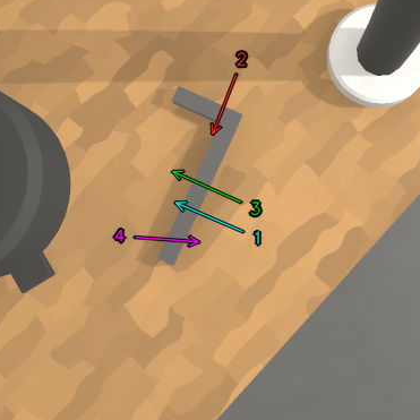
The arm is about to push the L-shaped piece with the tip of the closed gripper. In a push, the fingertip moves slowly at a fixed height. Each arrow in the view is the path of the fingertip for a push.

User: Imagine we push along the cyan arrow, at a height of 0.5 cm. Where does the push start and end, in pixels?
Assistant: From [243, 231] to [176, 202]

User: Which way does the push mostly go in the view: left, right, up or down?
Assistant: left

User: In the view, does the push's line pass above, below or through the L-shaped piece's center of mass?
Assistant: Below it

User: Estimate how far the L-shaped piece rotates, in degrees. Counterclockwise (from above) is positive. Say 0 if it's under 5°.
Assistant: -19
